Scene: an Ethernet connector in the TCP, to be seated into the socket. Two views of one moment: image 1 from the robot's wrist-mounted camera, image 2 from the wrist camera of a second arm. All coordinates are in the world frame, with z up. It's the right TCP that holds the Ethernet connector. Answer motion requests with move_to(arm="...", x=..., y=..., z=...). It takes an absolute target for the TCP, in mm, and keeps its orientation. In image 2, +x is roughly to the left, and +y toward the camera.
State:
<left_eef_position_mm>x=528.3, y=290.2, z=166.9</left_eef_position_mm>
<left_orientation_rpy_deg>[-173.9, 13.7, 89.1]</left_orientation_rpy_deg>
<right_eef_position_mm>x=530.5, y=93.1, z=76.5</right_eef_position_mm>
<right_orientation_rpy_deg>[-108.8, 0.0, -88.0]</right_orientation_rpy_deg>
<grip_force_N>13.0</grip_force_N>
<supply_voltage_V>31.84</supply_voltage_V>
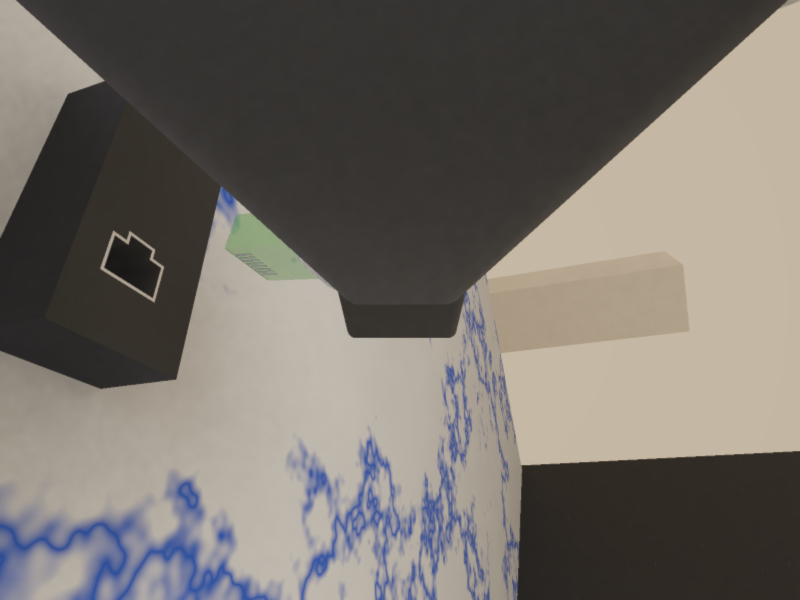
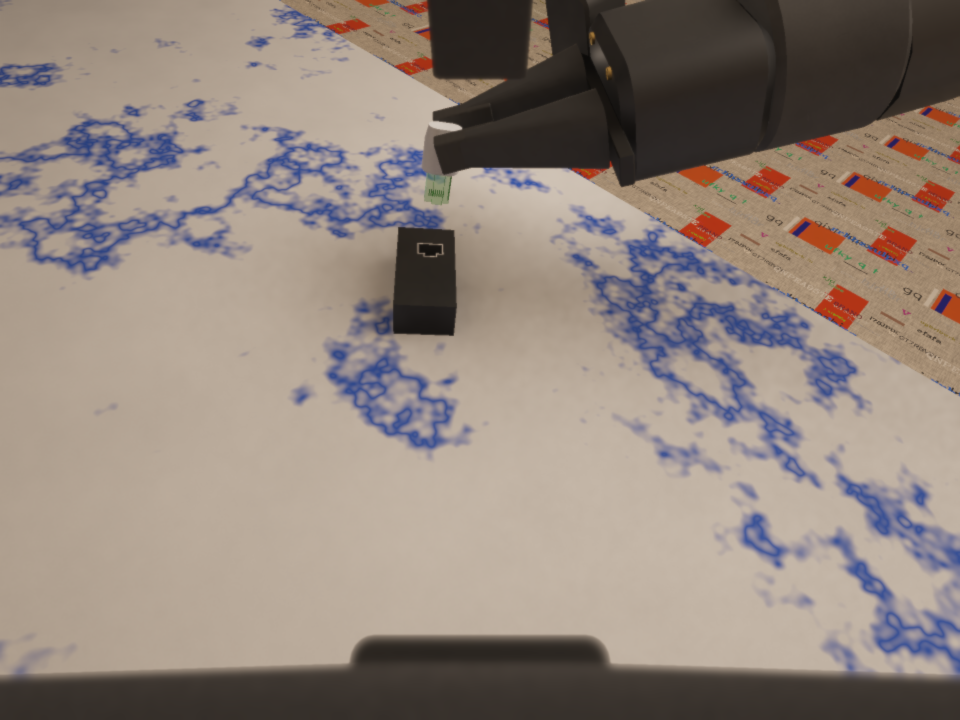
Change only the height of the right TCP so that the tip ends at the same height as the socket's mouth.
move_to(arm="right", x=530.5, y=93.1, z=48.1)
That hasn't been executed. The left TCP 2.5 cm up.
move_to(arm="left", x=528.3, y=290.2, z=191.9)
